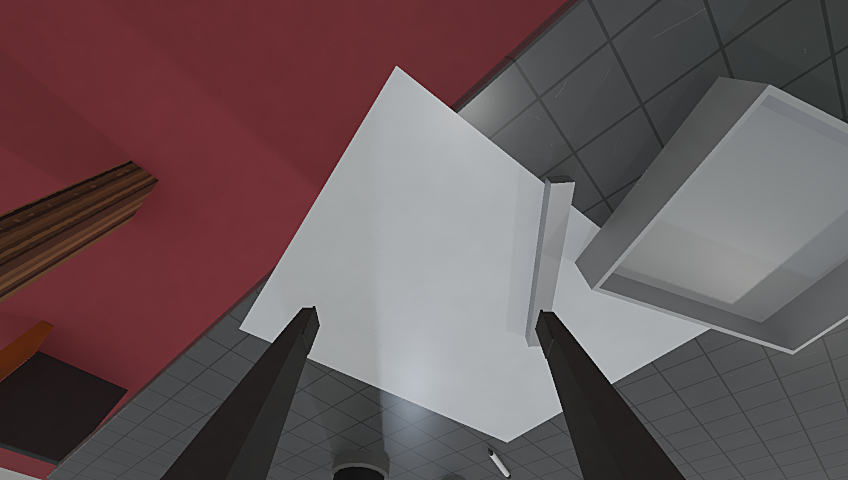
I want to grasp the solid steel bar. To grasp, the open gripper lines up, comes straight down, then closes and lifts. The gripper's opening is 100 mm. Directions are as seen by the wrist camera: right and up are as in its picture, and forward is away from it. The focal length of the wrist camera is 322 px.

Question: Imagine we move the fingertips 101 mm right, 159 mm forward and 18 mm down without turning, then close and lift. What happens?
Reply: It's held firmly, and lifts cleanly.

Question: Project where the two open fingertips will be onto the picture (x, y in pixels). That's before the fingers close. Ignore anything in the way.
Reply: (479, 295) and (585, 297)

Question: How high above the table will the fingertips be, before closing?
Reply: 7 mm
